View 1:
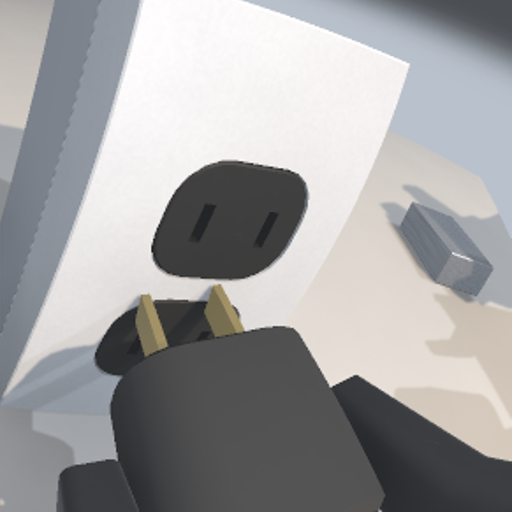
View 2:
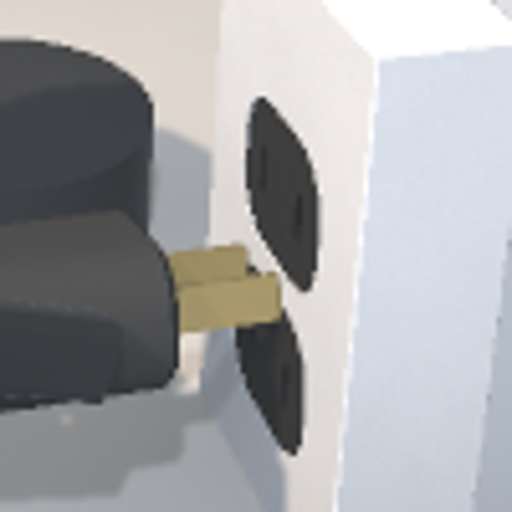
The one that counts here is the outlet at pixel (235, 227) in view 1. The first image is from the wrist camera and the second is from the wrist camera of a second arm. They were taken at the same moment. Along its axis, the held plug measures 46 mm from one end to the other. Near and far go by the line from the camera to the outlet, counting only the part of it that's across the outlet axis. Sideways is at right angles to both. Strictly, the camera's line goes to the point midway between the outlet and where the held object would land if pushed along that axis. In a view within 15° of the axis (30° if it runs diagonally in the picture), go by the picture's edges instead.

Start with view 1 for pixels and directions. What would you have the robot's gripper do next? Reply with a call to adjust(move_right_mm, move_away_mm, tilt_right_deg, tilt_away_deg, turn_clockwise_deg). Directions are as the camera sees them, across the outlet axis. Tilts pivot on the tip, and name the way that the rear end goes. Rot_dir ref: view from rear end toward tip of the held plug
adjust(13.8, -8.0, 0, 0, 14)
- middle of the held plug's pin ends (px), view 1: [177, 302]
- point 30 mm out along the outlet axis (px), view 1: [329, 373]
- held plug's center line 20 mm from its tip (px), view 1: [214, 396]
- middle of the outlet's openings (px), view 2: [280, 194]
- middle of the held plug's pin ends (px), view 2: [262, 280]
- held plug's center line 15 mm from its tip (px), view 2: [157, 295]
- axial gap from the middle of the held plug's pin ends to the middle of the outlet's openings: 0 mm
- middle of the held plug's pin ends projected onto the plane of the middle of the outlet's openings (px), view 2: [263, 280]
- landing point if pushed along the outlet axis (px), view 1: [177, 301]
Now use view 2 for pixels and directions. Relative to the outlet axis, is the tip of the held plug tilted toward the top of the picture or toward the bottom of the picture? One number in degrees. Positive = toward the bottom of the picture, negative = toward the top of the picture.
0
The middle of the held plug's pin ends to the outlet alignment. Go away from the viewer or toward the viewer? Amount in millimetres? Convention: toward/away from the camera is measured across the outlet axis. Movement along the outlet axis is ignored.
12 mm toward
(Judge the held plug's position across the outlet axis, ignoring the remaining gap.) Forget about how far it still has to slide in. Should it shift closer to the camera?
Yes
